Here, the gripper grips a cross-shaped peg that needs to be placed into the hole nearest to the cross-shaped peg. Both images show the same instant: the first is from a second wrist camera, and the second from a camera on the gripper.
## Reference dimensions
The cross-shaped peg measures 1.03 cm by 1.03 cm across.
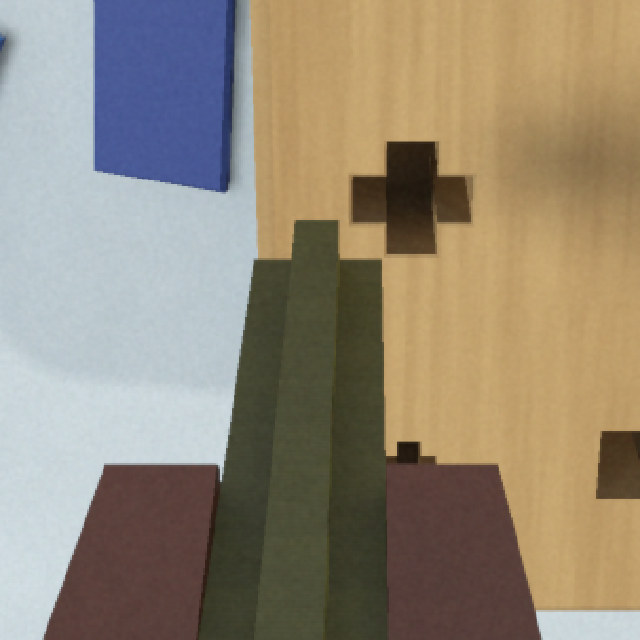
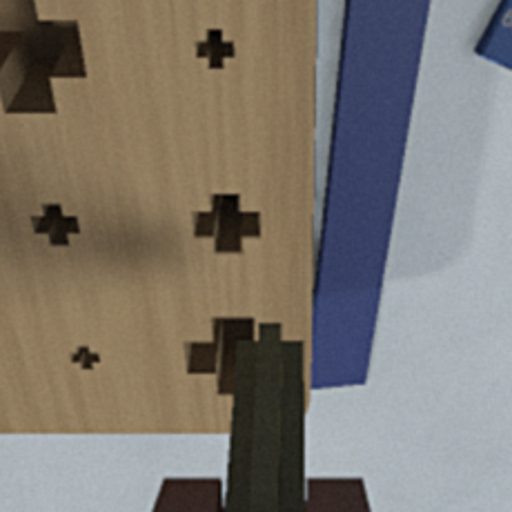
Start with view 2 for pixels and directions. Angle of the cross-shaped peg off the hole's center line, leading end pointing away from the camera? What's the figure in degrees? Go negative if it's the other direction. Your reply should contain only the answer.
0
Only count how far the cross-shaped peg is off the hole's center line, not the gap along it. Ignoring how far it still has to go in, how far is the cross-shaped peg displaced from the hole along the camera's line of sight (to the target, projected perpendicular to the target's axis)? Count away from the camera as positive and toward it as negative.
+4 mm
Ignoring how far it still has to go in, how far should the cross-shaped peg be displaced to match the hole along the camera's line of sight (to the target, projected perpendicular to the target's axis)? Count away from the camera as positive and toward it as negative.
-4 mm
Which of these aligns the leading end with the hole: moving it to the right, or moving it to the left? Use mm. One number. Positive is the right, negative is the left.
-9
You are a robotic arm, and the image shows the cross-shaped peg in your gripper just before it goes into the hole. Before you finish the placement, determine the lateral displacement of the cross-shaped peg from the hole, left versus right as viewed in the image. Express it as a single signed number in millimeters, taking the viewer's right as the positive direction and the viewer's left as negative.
+9 mm
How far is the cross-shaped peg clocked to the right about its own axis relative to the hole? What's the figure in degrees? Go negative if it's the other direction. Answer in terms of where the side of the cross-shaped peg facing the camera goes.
0
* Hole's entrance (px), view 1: (412, 200)
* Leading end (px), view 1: (318, 279)
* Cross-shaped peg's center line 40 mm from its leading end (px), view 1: (300, 556)
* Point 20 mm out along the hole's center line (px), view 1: (417, 287)
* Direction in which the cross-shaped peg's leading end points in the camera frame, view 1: [0.00, -0.47, 0.88]
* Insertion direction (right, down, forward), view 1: [0.00, -0.47, 0.88]
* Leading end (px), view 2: (270, 349)
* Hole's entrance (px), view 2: (226, 225)
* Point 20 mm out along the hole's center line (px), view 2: (219, 291)
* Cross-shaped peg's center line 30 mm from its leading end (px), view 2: (266, 493)
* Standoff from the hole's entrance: 29 mm
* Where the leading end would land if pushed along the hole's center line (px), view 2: (274, 248)
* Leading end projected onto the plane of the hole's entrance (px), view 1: (325, 154)
